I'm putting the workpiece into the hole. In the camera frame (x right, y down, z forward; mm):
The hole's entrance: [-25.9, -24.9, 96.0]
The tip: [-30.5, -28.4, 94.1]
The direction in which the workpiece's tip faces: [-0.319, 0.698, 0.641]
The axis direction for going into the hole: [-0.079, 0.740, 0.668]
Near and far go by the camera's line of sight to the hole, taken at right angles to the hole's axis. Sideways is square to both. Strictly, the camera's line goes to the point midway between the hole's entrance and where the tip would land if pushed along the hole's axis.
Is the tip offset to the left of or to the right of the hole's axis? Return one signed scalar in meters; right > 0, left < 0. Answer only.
-0.0044
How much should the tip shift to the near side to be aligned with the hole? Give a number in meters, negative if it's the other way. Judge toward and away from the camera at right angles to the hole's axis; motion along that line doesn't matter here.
0.0022
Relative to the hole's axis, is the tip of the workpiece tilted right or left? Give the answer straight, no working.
Left
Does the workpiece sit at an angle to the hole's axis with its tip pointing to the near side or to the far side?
Far side
